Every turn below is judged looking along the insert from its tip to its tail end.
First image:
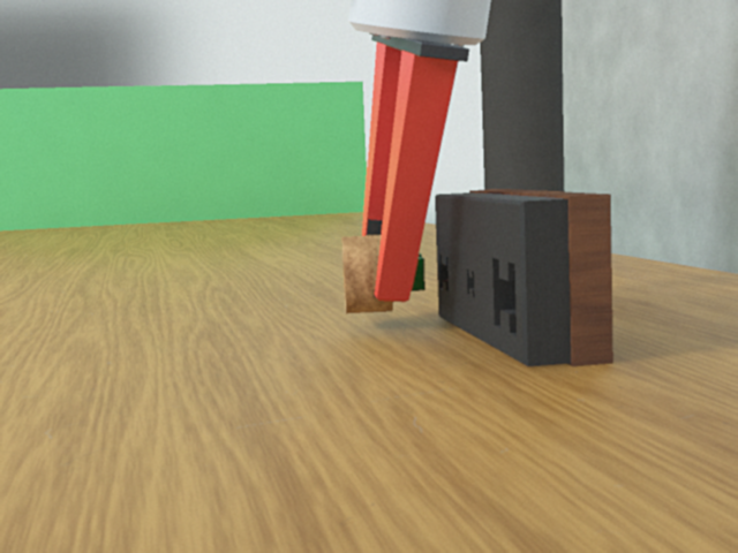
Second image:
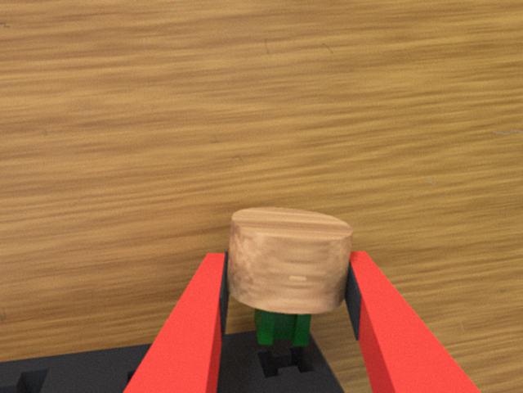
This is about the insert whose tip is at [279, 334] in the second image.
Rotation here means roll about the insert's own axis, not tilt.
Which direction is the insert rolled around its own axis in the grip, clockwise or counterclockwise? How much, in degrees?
clockwise, 6 degrees
